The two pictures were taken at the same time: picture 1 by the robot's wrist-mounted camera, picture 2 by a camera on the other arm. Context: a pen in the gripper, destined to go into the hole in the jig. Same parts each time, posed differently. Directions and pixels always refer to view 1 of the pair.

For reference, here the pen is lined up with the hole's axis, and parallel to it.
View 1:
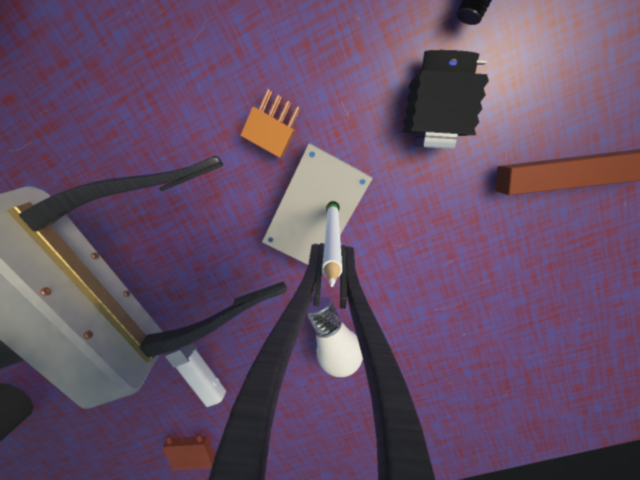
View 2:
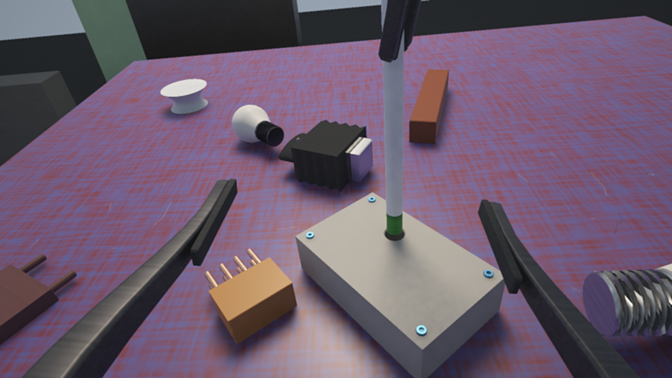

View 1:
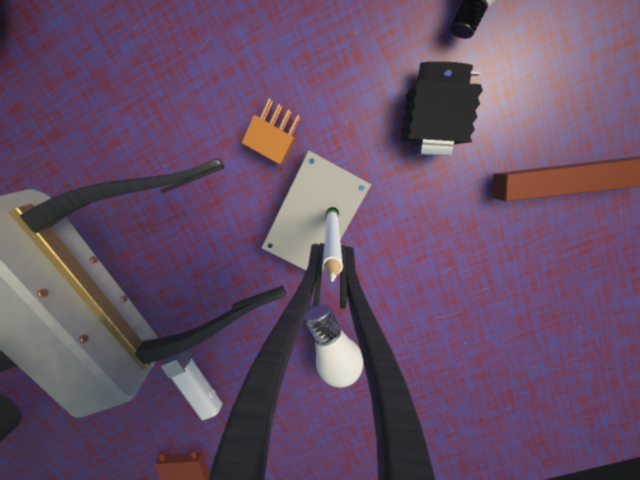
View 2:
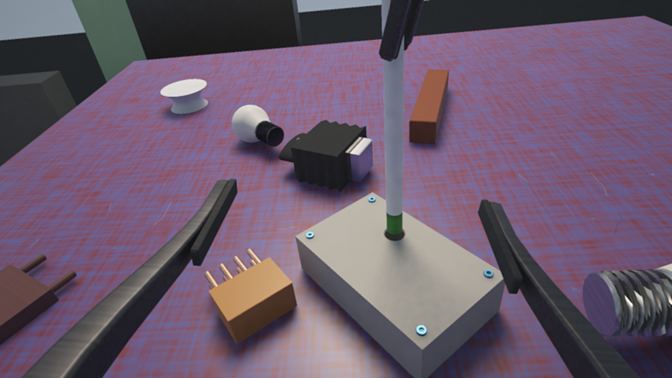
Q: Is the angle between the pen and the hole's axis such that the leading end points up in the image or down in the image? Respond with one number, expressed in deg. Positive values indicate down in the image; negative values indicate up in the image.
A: 0.0
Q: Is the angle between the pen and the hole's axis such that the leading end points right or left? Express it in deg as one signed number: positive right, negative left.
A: 0.0
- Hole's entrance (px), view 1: (332, 213)
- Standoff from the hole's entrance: 0.002 m

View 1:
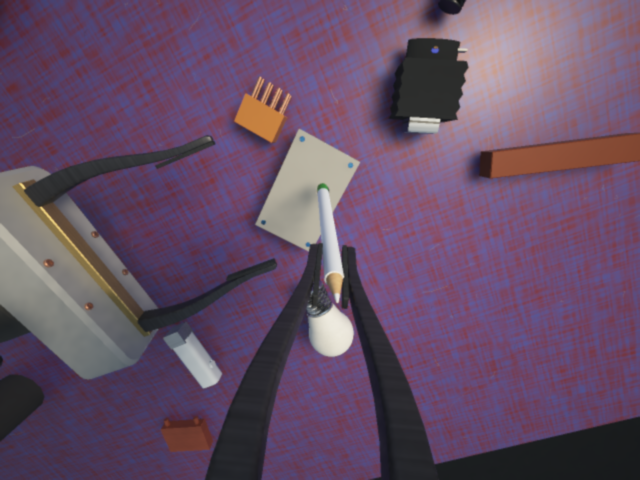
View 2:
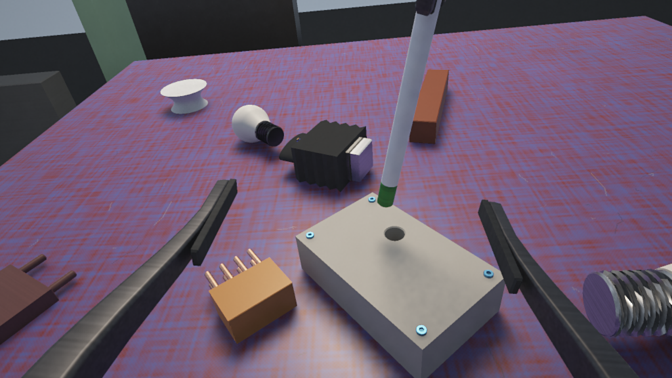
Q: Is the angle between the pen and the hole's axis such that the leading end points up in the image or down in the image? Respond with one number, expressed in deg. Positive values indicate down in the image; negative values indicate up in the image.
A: -10.3
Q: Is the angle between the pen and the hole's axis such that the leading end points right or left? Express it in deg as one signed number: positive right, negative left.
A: -4.6
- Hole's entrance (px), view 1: (322, 190)
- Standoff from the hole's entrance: 0.017 m
